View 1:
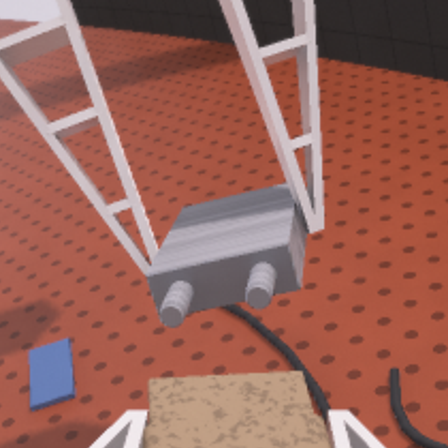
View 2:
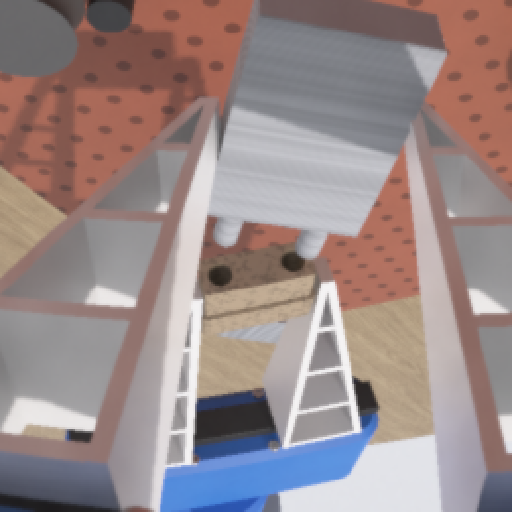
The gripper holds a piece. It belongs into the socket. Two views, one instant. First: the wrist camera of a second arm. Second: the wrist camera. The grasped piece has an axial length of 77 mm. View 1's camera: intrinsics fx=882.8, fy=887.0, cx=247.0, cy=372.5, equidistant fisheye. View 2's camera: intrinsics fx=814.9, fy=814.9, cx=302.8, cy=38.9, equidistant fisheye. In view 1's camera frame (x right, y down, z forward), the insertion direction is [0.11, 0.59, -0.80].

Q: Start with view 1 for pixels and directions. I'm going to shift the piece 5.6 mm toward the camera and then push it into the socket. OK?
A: No. That move goes the wrong way. Tilt the piece's tail end 11° left and 10° toward the camera, pivoting on its tip. Turn it 16° counterclockwise, as seen from its tail end. Shift the piece 5.6 mm away from the camera. Then push it straight in.
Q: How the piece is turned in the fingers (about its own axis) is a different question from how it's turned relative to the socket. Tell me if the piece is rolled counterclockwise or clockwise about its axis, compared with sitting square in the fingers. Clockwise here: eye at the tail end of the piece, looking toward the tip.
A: counterclockwise
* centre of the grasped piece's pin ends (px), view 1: (214, 307)
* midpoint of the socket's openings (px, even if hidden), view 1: (225, 396)
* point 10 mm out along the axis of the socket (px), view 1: (221, 369)
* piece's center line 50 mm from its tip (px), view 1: (236, 239)
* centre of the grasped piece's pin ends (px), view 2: (266, 244)
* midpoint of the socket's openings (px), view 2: (256, 267)
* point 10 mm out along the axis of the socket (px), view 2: (258, 253)
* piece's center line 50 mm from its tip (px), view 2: (317, 110)
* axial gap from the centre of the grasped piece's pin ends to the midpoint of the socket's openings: 27.7 mm
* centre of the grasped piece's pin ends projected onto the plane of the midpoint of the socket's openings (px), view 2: (260, 284)
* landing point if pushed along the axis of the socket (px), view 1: (224, 375)
